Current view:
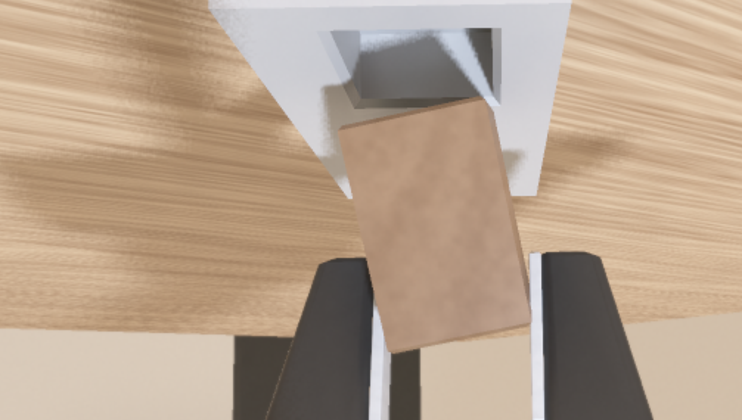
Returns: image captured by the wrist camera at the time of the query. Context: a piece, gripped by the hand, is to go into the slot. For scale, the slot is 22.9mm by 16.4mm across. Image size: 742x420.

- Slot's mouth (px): (419, 73)
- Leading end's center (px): (422, 116)
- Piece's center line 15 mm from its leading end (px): (450, 244)
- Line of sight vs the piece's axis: 86°
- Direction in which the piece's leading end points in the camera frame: [-0.20, -0.97, -0.12]
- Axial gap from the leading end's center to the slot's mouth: 4.0 mm
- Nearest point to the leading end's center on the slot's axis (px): (419, 108)
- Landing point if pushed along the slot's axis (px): (421, 82)
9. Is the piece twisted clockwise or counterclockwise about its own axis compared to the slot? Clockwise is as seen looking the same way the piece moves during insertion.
Counterclockwise
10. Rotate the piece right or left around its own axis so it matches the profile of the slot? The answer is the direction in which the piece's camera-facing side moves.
Right
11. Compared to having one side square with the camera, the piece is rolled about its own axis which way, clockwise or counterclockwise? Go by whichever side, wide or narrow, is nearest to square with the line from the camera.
Counterclockwise
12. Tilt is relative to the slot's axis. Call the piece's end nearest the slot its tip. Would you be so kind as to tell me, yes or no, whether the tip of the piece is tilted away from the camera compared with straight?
No
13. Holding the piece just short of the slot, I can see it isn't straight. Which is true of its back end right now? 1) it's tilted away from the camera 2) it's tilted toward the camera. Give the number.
1
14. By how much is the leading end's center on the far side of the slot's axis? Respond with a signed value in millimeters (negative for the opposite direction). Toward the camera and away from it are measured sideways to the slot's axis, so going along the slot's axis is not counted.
+3.0
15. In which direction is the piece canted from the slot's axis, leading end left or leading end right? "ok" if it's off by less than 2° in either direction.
Left
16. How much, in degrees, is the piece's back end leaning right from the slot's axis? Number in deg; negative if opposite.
+12
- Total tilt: 18°
